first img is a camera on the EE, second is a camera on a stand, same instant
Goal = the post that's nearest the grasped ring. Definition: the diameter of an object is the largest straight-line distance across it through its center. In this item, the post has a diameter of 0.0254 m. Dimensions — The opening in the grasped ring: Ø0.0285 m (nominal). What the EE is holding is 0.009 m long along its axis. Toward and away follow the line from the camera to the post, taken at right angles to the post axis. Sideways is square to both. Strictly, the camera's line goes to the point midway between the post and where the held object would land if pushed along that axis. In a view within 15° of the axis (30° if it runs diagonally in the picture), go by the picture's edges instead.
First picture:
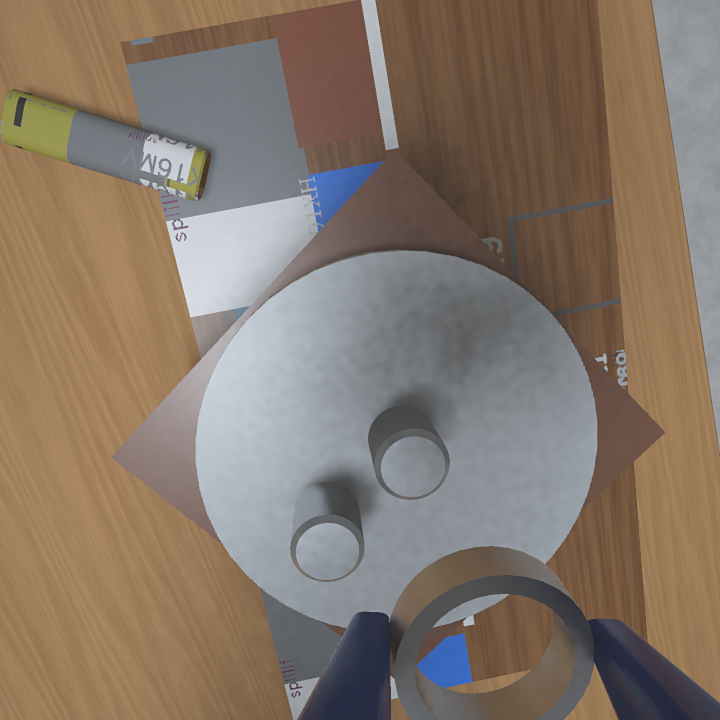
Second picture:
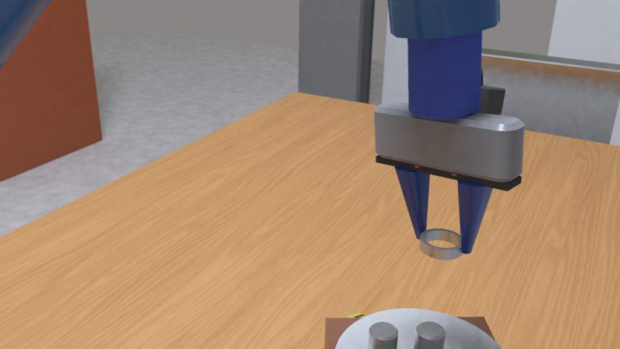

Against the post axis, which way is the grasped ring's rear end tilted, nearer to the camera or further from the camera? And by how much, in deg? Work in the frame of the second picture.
0°
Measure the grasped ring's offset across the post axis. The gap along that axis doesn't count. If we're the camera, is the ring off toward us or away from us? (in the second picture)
away from us
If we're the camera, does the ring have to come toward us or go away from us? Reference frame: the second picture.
toward us
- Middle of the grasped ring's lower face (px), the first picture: [480, 629]
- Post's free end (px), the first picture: [413, 467]
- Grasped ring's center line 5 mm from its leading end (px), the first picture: [488, 648]
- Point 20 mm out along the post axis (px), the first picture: [424, 494]
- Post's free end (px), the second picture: [430, 328]
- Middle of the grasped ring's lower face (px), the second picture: [441, 248]
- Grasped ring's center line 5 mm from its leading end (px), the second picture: [441, 243]
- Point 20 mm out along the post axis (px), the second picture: [433, 309]
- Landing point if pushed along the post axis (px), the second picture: [431, 328]
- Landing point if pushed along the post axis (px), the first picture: [413, 464]
